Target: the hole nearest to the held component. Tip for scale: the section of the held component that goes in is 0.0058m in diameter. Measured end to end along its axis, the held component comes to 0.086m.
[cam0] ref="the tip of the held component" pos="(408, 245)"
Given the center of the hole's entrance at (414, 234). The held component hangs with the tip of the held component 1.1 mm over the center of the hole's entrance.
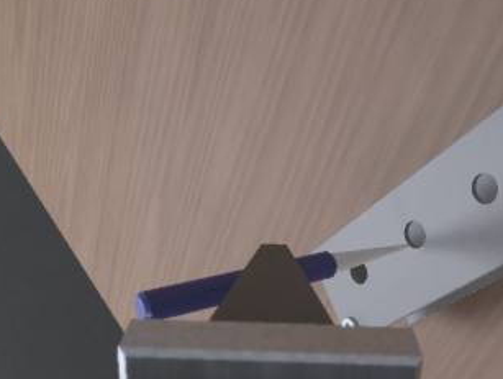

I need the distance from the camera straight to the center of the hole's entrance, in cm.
21.2 cm

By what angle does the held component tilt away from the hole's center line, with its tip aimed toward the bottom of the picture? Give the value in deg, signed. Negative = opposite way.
1

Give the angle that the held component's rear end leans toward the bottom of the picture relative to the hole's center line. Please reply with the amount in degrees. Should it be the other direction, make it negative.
-1

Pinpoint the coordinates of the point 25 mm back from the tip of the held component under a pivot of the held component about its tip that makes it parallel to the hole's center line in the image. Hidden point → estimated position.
(345, 263)

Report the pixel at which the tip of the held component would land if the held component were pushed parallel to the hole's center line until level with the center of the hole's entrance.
(410, 245)

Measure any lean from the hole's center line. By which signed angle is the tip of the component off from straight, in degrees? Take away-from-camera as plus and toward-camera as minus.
-2°

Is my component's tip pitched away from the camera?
No.

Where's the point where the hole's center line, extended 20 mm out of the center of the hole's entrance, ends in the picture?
(365, 247)

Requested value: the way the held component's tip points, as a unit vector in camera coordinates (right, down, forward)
[0.81, -0.20, 0.55]

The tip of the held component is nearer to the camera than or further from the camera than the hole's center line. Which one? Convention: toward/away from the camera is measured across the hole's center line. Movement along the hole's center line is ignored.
further

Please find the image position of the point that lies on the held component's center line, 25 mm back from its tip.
(343, 261)
